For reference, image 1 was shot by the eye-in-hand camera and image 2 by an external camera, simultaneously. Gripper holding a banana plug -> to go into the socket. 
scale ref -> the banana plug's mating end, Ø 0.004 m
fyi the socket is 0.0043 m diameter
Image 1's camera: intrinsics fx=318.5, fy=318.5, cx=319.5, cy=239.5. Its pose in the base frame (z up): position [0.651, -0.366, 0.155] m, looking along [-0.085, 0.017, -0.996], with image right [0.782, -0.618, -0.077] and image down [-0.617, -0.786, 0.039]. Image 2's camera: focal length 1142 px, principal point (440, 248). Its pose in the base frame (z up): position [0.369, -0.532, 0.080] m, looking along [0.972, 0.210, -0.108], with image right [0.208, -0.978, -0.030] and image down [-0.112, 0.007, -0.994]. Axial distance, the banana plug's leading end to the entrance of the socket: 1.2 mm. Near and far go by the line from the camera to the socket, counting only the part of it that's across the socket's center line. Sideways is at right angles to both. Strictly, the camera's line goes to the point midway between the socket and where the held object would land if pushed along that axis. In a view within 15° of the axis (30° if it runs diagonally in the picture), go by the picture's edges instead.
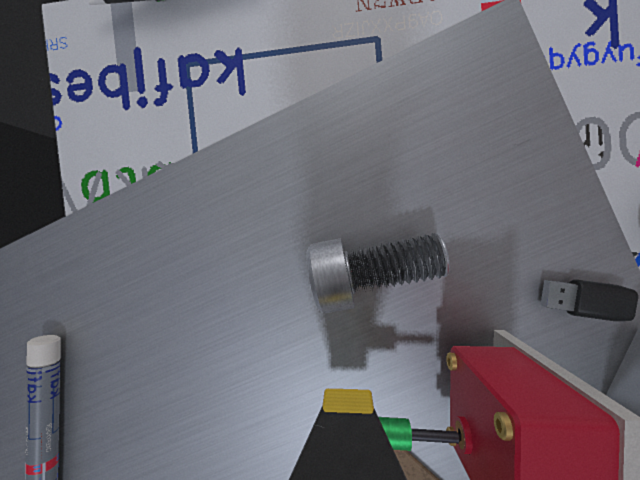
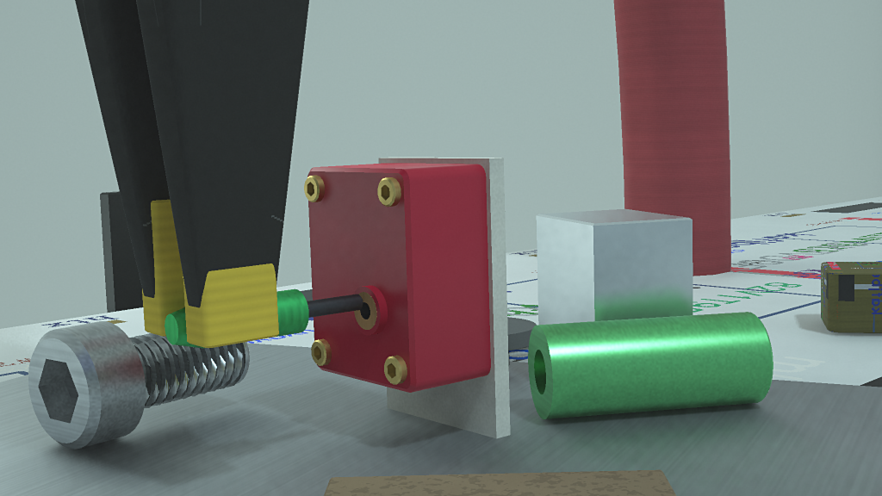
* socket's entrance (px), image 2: (365, 310)
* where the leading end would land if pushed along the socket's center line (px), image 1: (462, 437)
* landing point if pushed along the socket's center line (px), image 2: (363, 301)
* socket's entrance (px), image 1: (459, 434)
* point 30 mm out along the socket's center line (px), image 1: (379, 431)
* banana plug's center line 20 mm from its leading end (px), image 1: (403, 433)

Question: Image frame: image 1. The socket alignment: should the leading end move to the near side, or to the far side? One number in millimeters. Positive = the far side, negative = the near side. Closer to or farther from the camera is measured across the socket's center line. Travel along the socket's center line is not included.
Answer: +2.2
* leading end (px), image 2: (360, 301)
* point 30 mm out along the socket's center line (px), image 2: (259, 327)
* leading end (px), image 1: (458, 437)
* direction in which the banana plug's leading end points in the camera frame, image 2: [0.78, -0.09, 0.62]

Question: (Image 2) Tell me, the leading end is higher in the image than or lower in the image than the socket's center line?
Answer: higher

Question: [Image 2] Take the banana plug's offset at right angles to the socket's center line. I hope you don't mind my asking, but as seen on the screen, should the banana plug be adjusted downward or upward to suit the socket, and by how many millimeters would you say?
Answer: Downward, 2.4 mm
